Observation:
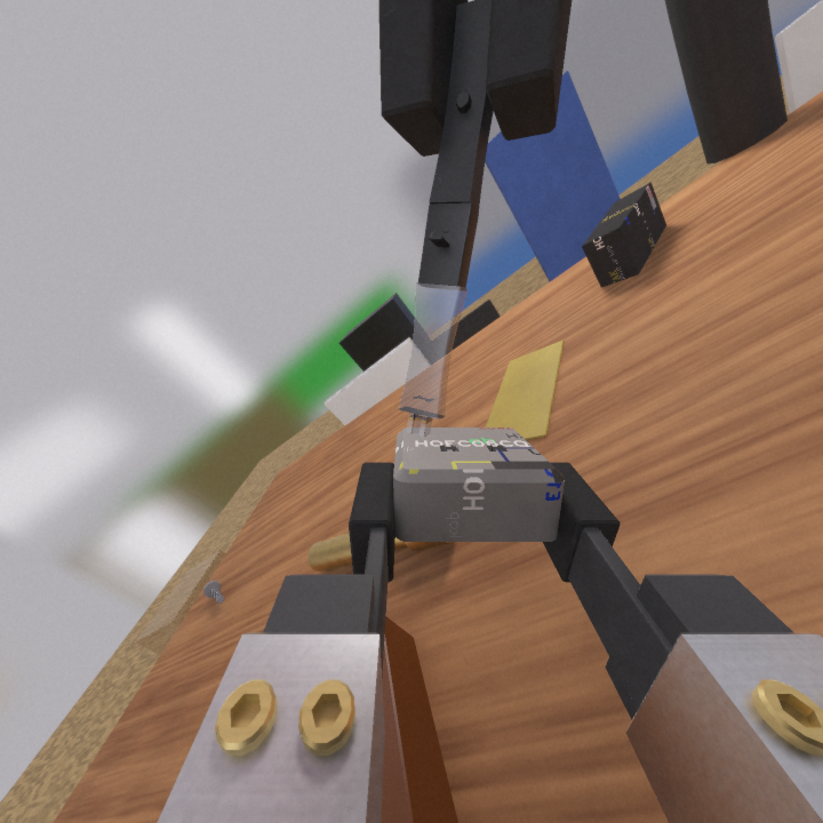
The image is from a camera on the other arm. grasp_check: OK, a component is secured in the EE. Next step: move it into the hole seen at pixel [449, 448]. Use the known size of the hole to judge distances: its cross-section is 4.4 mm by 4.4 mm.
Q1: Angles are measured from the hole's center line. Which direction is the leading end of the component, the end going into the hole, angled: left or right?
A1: left
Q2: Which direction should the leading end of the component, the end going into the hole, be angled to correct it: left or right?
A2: right
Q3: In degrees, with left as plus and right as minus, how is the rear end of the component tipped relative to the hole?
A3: -8.1°
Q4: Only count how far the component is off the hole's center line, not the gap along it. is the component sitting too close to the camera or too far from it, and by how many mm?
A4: too close to the camera, 11.0 mm
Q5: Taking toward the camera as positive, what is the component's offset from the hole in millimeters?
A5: 11.0 mm
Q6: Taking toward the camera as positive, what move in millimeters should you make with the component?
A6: -11.0 mm
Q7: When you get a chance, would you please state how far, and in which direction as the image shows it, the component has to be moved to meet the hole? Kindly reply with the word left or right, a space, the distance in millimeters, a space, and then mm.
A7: right 7.0 mm
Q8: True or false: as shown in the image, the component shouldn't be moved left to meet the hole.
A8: True
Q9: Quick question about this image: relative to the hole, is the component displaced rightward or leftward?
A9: It's displaced leftward.
